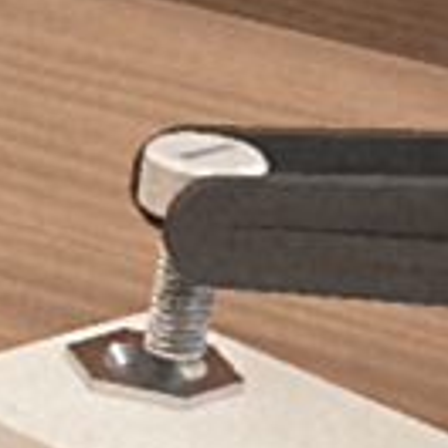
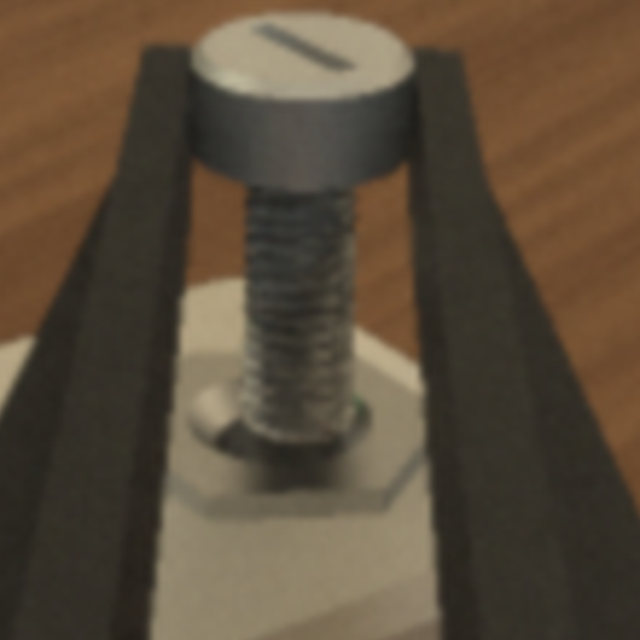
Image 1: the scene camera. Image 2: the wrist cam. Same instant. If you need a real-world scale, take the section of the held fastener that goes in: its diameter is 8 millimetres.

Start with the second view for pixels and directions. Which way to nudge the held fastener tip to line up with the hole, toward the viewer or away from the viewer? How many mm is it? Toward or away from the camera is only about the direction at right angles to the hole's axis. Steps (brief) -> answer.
The second view: tip at (298, 417), hole at (279, 417)
The first view: tip at (173, 349), hole at (154, 362)
Let g be the gap along the axis, d the offset away from the second view's camera, and s the offset to the right in the second view
s ≈ 1.3 mm
In the second view it looks 0.0 mm out along the axis: 0.89 g + 0.46 d = 0.0
In the first view it looks 2.1 mm across the axis (right is positive): -0.96 d - 0.29 s = 2.1
Solving: g = 1.3 mm, d = -2.6 mm
Final answer: 2.6 mm away
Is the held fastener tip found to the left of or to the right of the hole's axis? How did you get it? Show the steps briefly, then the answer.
Tip at (298, 417), hole at (279, 417)
Gap along the axis ≈ 1.4 mm
Pushed straight in, it lands at (297, 436)
Its miss has a component of 18.1 px to the right
Scale that way ≈ 14.27 px/mm
Offset = 18.1 / 14.27 = 1.3 mm
Final answer: right
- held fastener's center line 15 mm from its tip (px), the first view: (192, 239)
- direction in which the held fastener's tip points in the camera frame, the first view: [-0.09, 0.89, 0.45]
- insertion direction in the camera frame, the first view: [-0.09, 0.89, 0.45]
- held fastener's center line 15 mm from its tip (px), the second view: (300, 212)
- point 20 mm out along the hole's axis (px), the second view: (281, 147)
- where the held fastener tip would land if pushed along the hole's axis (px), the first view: (172, 359)
